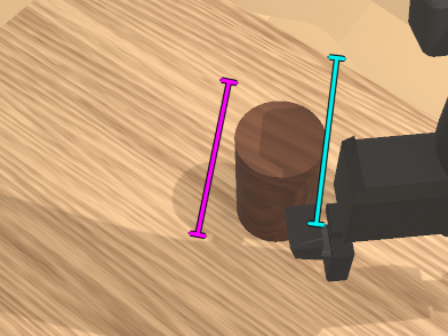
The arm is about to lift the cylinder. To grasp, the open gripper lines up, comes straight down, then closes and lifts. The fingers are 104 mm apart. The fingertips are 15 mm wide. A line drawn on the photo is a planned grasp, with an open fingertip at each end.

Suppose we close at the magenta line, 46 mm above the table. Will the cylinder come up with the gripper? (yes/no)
no
